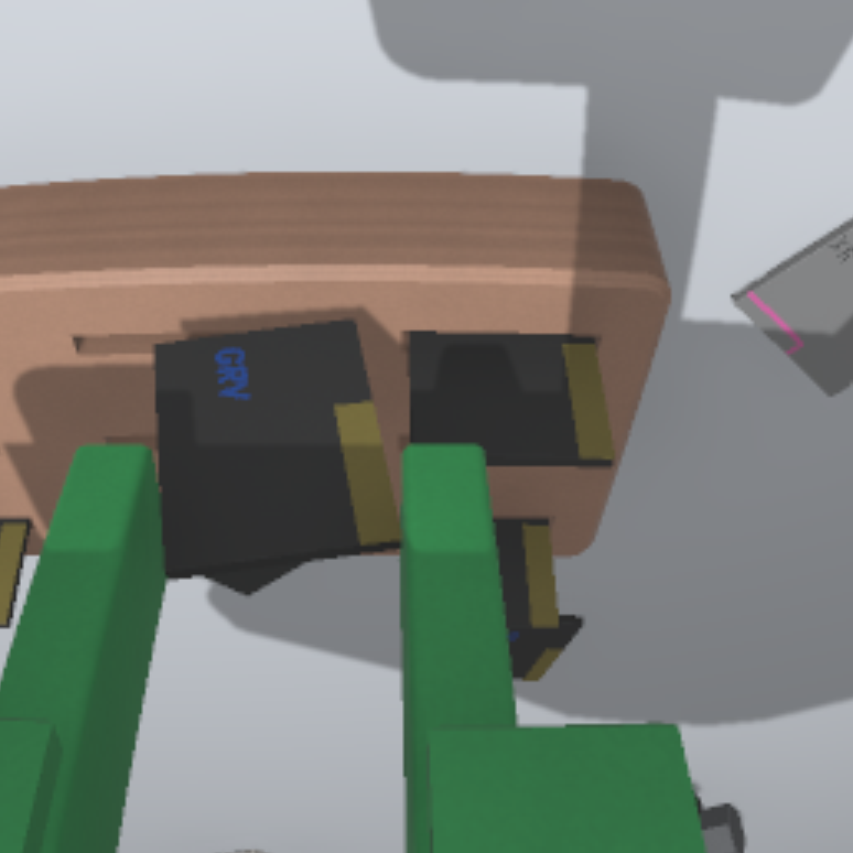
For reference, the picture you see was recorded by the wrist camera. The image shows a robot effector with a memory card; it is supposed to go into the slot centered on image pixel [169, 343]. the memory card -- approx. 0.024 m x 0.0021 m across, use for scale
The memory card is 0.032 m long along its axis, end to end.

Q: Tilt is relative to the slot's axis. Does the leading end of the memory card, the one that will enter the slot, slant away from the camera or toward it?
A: away
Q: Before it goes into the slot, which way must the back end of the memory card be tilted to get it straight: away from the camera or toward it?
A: The back end must be tilted 3° away from the camera.
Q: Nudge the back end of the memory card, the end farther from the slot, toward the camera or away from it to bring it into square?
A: Away from it
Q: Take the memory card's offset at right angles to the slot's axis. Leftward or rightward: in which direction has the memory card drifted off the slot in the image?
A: Rightward
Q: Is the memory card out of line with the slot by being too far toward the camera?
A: Yes
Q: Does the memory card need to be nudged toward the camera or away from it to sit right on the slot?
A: Away from it
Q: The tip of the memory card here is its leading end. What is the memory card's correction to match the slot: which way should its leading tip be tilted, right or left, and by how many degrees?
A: Right, 9 degrees
